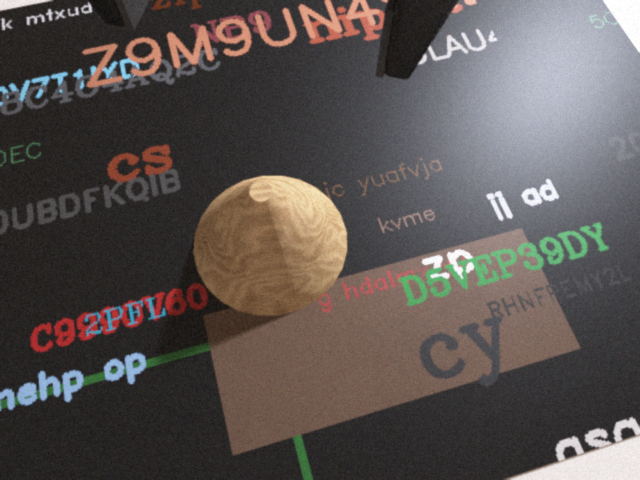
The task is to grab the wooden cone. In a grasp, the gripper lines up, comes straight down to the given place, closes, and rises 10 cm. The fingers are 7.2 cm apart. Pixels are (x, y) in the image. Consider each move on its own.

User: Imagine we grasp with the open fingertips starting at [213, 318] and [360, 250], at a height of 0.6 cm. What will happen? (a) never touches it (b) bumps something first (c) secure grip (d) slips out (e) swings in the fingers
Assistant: d

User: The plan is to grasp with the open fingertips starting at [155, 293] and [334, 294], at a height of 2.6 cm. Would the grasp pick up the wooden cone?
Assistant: No.
